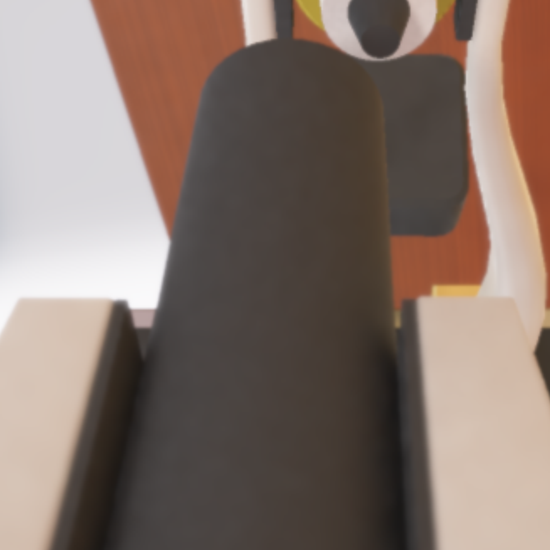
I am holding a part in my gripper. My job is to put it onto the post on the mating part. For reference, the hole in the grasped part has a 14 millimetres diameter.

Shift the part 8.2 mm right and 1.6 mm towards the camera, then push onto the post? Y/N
Yes. It's already straight, so go ahead.

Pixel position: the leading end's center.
(291, 114)

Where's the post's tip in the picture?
(380, 41)

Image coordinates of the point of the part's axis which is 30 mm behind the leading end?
(269, 402)

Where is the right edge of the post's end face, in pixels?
(400, 42)

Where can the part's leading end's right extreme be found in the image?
(383, 115)

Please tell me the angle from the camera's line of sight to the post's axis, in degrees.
33°

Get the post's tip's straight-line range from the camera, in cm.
8.6 cm

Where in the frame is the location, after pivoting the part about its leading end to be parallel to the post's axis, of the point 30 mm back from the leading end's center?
(269, 401)

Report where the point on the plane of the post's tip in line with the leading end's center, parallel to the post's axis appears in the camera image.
(296, 54)
